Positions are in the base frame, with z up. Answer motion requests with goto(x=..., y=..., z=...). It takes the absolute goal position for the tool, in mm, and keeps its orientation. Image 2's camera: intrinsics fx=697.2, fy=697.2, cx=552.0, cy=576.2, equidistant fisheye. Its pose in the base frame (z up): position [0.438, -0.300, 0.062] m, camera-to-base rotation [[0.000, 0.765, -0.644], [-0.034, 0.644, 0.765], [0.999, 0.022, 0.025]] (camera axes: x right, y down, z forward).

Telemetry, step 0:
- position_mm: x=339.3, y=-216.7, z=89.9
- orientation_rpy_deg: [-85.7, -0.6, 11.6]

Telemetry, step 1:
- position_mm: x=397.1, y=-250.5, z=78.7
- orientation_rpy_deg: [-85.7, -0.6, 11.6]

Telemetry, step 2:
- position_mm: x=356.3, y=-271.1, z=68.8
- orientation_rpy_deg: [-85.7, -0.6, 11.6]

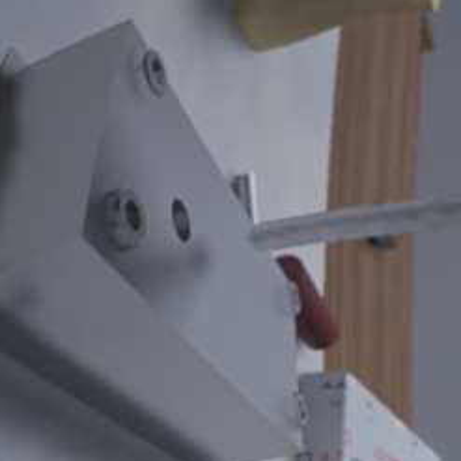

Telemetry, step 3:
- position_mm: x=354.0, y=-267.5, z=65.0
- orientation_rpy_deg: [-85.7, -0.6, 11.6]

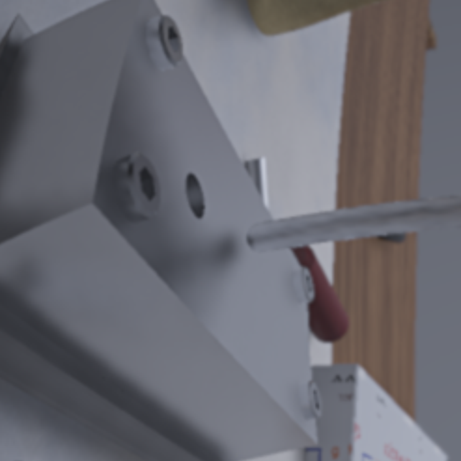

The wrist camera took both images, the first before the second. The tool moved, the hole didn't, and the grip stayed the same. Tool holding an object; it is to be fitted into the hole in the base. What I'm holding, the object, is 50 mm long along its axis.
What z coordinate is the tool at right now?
65.0 mm
